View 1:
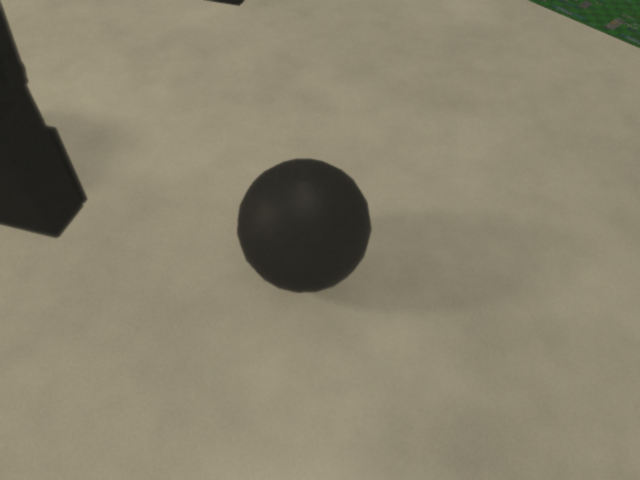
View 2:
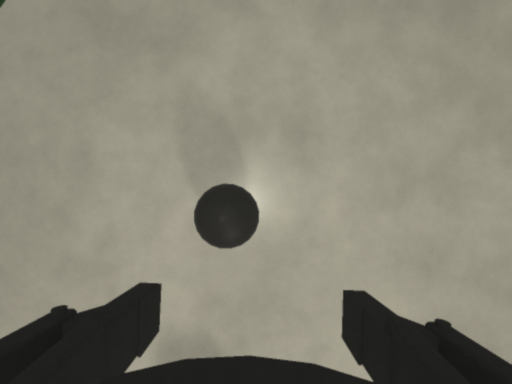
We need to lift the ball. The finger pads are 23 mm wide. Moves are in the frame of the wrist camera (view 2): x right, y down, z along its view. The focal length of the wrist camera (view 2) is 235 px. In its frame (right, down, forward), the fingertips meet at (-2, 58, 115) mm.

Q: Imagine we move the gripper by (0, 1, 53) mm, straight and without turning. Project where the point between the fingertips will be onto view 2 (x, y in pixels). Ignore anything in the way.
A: (252, 274)

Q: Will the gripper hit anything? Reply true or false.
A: false

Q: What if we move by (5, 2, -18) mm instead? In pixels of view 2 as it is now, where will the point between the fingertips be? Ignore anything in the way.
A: (263, 336)

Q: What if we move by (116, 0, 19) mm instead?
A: (454, 293)
